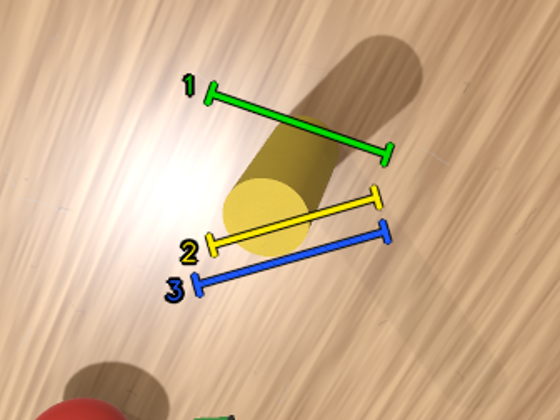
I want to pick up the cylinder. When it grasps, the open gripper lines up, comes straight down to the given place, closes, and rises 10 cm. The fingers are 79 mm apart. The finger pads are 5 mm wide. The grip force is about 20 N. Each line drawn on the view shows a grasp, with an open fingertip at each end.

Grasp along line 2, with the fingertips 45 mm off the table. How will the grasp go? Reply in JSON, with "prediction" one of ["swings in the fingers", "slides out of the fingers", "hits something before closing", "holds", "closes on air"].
{"prediction": "slides out of the fingers"}
